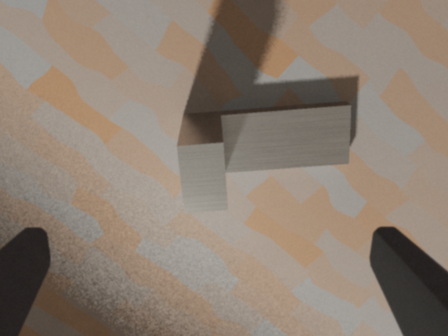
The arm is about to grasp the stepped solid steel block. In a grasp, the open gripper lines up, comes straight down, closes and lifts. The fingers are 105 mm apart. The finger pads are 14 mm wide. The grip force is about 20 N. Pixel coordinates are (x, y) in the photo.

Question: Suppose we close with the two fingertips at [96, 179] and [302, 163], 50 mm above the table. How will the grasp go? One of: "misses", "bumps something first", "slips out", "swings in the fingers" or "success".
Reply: success
